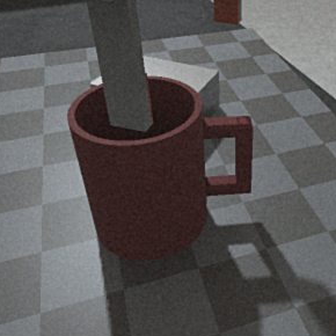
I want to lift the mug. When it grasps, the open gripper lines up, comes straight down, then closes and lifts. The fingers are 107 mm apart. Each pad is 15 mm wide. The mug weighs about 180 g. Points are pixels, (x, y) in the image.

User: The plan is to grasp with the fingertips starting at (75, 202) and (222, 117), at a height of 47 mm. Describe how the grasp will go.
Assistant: It's held firmly, and lifts cleanly.
